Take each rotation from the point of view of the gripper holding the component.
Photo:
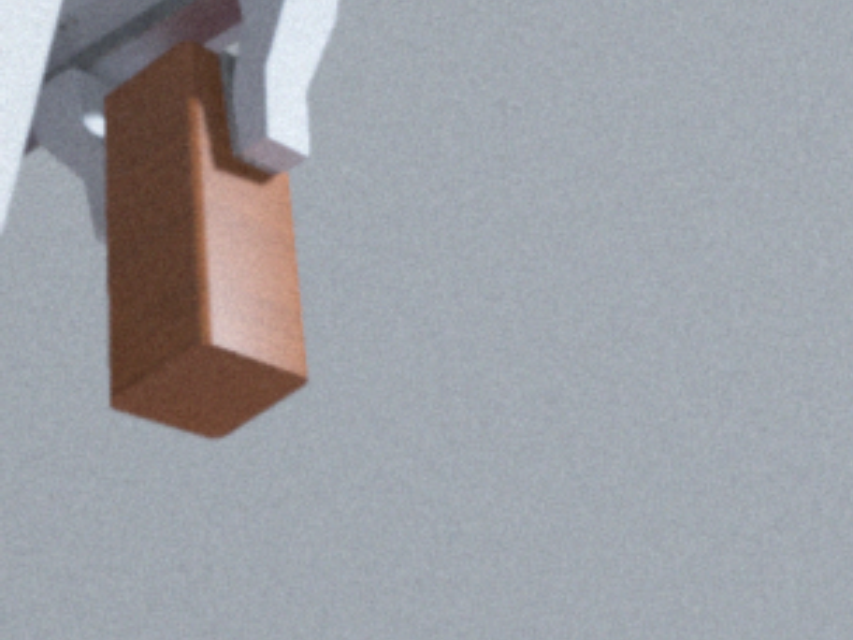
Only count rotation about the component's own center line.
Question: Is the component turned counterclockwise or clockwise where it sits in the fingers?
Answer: Clockwise
